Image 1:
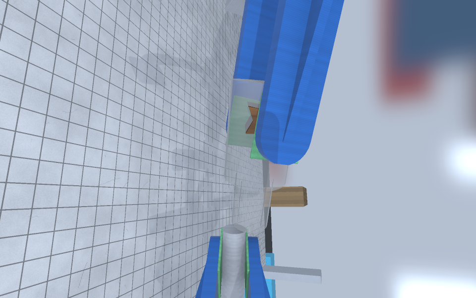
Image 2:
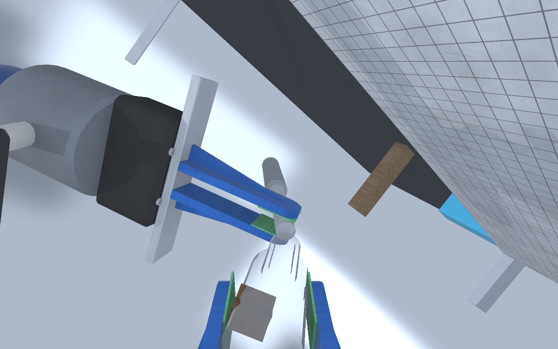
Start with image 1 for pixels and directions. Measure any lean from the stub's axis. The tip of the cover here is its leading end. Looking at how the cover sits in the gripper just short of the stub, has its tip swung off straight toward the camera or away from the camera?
Its tip has swung 13° away from the camera.
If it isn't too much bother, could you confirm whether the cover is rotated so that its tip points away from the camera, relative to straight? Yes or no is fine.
Yes
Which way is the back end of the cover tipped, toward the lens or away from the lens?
Toward the lens
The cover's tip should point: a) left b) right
b
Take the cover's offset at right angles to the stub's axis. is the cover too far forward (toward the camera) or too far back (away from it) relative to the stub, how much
too far back, 2.1 mm
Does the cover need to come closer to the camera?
Yes.
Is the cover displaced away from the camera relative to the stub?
Yes
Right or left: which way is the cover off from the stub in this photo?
It's off to the right.
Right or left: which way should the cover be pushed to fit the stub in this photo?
It should be pushed to the left.
